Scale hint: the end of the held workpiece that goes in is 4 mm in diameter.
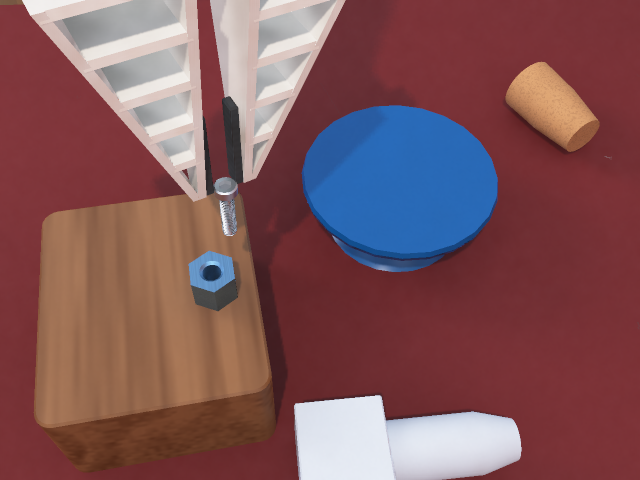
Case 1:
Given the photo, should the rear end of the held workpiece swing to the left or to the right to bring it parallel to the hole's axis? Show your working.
Tip at (229, 230)
10 mm back along its center line: (227, 207)
If it were straight, that would be at (226, 208)
The difference has a component of 1.2 px to the right
At about 3.83 px/mm, that's 1.2 / 3.83 = 0.3 mm
Its rear end leans asin(0.3 / 10) = 2° that way, so its tip points to the left
So: Left

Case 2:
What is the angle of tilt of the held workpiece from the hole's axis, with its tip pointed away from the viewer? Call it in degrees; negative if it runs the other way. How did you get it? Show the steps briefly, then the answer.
If it were straight, the held workpiece would be seen about 36° from end-on
It's seen about 39° from end-on
Its rear end leans 39 - 36 = 3° away from the viewer, so its tip points toward the viewer
So: -3

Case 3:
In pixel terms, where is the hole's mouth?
(211, 271)

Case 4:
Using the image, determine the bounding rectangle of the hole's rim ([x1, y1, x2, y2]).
[202, 263, 221, 279]

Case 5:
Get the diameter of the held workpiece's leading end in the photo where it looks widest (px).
15

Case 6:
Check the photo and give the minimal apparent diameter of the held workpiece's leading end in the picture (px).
11

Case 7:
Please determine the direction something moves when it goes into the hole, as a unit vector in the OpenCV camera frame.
[-0.02, 0.58, 0.82]

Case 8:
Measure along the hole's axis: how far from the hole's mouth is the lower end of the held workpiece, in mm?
19.5 mm

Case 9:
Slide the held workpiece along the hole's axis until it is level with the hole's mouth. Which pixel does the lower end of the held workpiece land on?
(235, 269)
